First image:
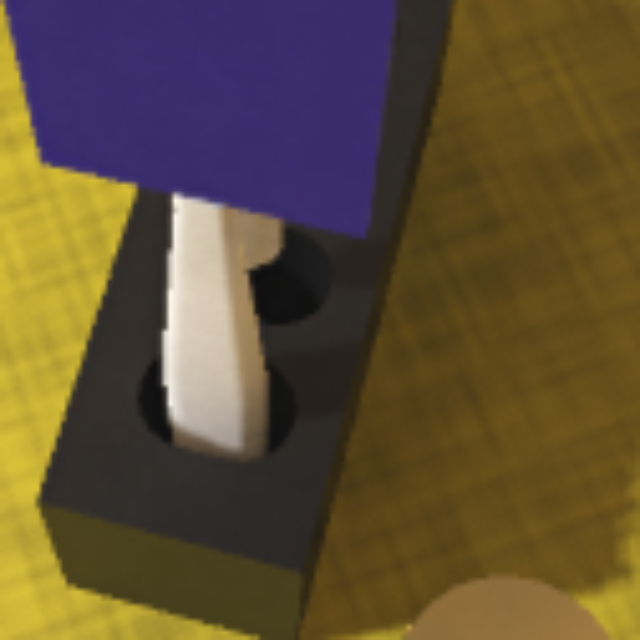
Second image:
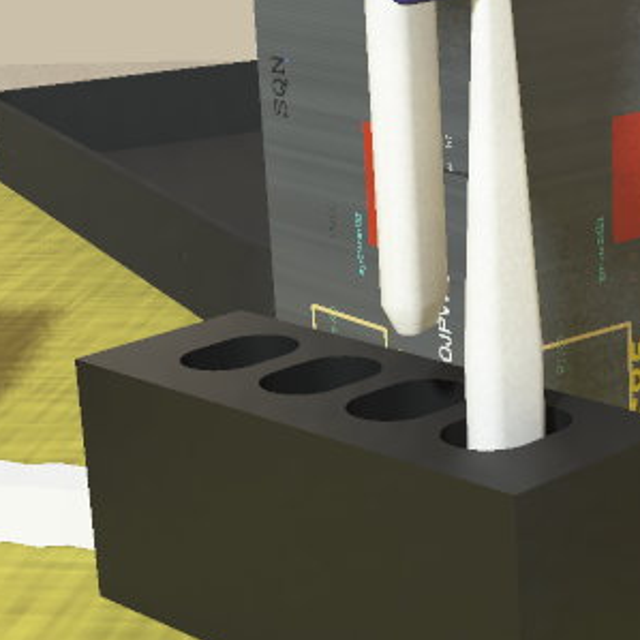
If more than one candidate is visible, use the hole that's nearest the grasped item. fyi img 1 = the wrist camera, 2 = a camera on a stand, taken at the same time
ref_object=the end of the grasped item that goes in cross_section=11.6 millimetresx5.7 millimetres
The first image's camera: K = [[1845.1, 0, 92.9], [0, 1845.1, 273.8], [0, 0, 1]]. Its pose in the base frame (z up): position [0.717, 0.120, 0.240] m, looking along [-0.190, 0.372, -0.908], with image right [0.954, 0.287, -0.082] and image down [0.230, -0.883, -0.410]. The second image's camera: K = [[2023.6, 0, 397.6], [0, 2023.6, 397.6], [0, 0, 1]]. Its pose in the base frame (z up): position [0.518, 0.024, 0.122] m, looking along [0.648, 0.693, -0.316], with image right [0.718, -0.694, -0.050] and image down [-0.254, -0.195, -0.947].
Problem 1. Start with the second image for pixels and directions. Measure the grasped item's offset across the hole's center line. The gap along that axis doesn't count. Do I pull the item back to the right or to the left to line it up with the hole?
left
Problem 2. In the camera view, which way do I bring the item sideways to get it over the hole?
To the left
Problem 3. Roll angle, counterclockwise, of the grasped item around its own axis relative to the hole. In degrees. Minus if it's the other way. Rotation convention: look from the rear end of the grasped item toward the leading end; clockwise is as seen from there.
+16.8
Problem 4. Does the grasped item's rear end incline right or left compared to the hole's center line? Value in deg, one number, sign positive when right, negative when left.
0.0
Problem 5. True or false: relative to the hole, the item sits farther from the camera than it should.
False
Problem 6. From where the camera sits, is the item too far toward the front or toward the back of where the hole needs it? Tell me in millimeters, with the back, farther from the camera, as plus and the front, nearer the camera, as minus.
-4 mm
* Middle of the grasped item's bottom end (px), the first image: (230, 256)
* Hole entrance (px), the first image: (255, 270)
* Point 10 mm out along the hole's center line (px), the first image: (254, 234)
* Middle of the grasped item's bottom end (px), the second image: (416, 327)
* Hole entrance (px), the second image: (409, 399)
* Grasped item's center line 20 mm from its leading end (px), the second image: (409, 174)
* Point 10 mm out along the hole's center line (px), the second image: (405, 327)
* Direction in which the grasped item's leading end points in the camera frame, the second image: [0.05, 0.95, 0.32]
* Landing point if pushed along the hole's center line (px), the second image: (420, 409)
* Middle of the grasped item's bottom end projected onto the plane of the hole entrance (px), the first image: (231, 295)
